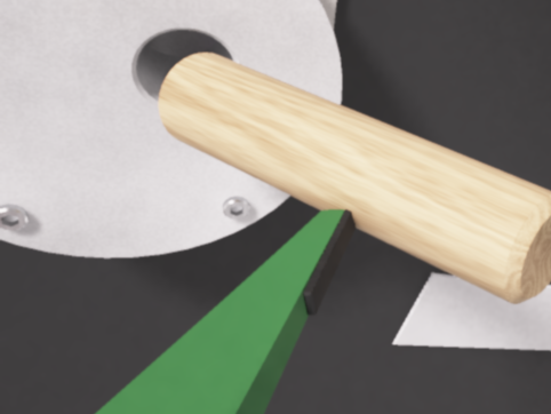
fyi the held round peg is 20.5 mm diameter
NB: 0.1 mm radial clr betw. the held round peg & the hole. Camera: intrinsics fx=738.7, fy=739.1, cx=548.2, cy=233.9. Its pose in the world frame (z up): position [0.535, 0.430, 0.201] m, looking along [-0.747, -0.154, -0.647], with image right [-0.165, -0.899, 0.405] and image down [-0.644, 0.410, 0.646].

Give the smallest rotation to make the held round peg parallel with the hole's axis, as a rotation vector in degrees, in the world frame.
[-34, 6, 0]

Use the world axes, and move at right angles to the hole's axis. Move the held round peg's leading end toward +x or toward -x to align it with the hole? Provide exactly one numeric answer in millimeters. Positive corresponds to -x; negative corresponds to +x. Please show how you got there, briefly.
Move to the right ≈ -0.8 mm, along [-0.35, -0.94, 0.00]
Move further from the camera ≈ 0.9 mm, along [-0.94, 0.35, 0.00]
x: -0.8 × -0.35 + 0.9 × -0.94 = -0.6 mm
So: +0.6

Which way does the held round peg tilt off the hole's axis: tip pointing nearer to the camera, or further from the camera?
Further

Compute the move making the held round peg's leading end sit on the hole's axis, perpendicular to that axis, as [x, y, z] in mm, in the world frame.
[-0.6, 1.0, 0.0]

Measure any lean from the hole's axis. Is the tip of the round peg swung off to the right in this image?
No.
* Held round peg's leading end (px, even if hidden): (196, 96)
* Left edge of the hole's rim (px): (137, 76)
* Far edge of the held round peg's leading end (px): (204, 129)
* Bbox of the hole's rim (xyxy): [136, 31, 236, 112]
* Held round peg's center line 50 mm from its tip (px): (368, 174)
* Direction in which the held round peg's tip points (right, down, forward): [-0.85, -0.37, 0.38]
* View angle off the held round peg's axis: 40 degrees
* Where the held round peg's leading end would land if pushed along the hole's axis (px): (191, 69)
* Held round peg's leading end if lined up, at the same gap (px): (192, 100)
